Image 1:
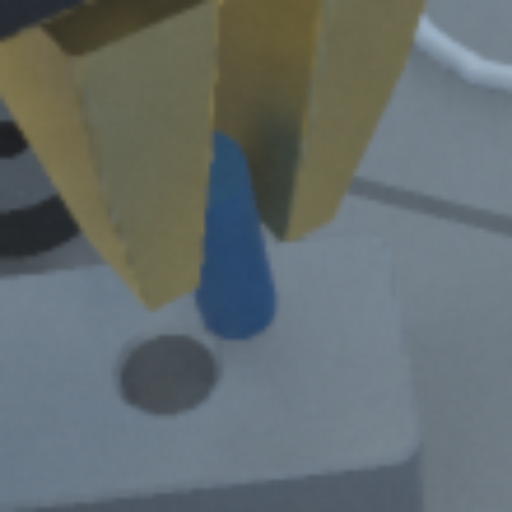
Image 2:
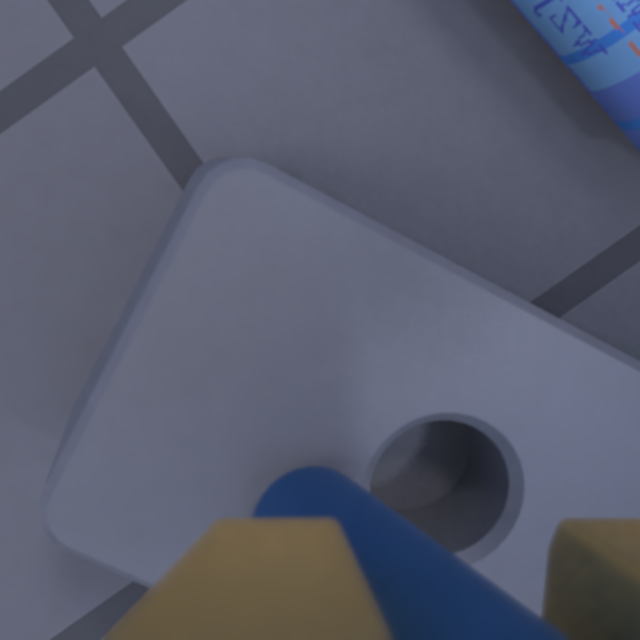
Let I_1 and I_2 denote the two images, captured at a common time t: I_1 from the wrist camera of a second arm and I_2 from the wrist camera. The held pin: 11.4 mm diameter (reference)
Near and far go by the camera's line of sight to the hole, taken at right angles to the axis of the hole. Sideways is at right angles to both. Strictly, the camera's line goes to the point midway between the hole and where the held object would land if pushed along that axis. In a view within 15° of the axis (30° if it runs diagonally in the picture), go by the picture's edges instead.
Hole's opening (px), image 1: x=168, y=369
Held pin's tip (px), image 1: x=238, y=304
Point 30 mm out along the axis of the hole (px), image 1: x=138, y=239
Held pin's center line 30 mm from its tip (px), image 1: x=210, y=203
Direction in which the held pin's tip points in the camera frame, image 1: [0.05, 0.46, 0.89]
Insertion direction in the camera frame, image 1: [0.04, 0.61, 0.79]
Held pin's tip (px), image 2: x=311, y=528
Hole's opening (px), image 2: x=443, y=493
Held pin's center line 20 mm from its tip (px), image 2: x=396, y=617
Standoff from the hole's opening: 3.2 mm
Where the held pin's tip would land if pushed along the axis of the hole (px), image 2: x=306, y=513
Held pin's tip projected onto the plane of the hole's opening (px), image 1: x=240, y=317
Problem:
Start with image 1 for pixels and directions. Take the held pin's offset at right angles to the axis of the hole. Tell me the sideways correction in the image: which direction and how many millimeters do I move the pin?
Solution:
Left, 11.6 mm
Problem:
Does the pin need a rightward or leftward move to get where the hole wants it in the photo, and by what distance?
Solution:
Leftward, 11.6 mm
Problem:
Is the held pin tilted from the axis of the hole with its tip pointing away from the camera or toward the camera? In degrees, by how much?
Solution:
Away, 10°
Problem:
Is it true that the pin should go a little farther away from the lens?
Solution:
No
